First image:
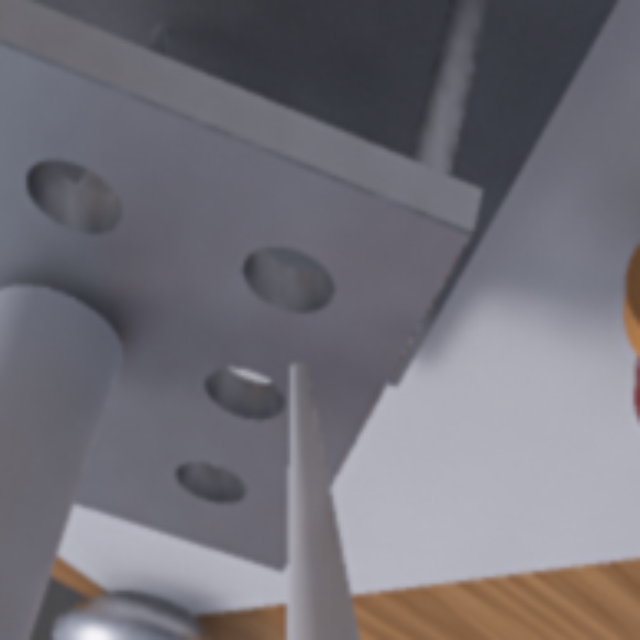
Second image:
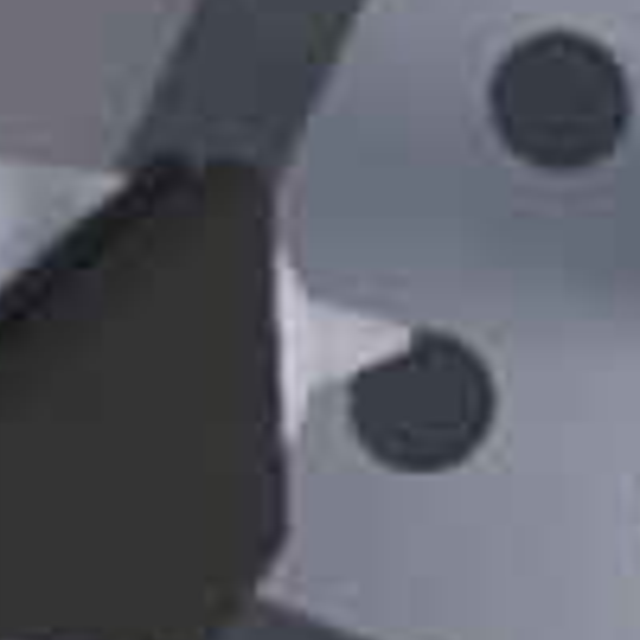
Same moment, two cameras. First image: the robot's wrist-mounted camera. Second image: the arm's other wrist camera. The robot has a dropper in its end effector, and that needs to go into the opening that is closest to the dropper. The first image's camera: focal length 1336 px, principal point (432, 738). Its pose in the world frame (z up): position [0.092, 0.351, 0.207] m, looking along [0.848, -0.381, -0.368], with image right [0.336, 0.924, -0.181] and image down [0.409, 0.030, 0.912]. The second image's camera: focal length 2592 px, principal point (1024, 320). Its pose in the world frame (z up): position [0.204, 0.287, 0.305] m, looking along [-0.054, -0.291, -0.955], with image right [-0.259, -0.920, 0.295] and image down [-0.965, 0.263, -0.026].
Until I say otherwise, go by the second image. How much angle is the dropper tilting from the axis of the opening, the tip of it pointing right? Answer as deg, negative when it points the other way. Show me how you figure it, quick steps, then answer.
Tip at (397, 337)
20 mm back along its center line: (323, 342)
If it were straight, that would be at (416, 331)
The difference has a component of 92.0 px left
At about 15.69 px/mm, that's 92.0 / 15.69 = 5.9 mm
Its rear end leans asin(5.9 / 20) = 17° that way, so its tip points right
=> +17
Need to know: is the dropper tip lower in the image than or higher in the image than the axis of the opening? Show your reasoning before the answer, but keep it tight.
Tip at (397, 337), opening at (422, 402)
Gap along the axis ≈ 8.8 mm
Pushed straight in, it lands at (389, 339)
Its miss has a component of 62.6 px up in the image
Scale that way ≈ 13.07 px/mm
Offset = 62.6 / 13.07 = 4.8 mm
=> Higher
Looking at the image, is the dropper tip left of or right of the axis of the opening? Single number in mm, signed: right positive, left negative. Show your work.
Tip at (397, 337), opening at (422, 402)
Gap along the axis ≈ 8.8 mm
Pushed straight in, it lands at (389, 339)
Its miss has a component of 32.9 px left
Scale that way ≈ 13.41 px/mm
Offset = 32.9 / 13.41 = 2.5 mm
=> -2.5
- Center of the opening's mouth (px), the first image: (288, 280)
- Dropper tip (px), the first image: (299, 368)
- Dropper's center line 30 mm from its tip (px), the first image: (318, 581)
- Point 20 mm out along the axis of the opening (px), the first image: (249, 419)
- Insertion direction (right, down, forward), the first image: [0.18, -0.91, 0.37]
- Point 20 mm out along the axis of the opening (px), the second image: (443, 403)
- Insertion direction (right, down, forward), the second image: [-0.30, 0.03, 0.96]
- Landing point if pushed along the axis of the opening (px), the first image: (314, 310)
